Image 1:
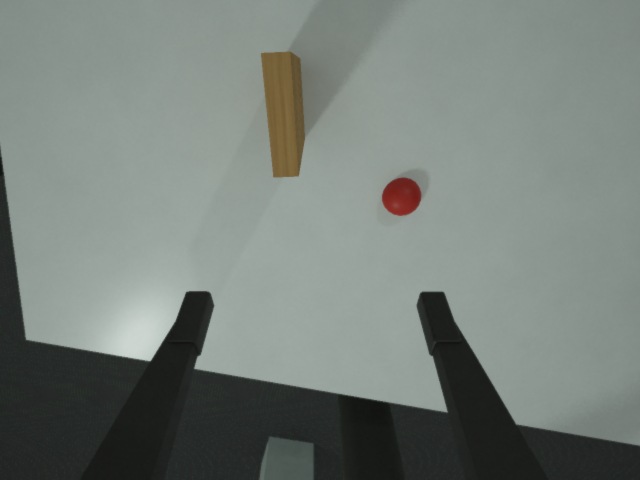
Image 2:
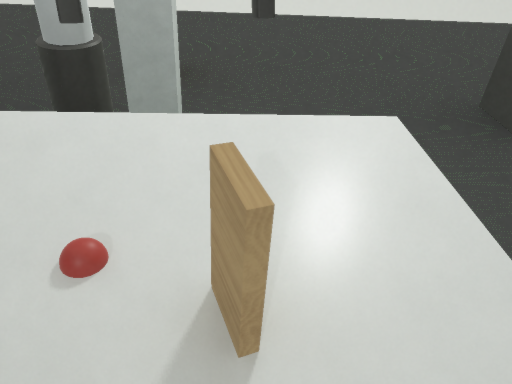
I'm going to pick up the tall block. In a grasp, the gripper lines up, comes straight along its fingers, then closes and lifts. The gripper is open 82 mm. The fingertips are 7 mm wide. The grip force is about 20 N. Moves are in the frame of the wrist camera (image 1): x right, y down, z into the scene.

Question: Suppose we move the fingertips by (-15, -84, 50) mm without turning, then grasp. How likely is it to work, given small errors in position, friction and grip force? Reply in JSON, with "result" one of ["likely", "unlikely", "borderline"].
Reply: {"result": "likely"}
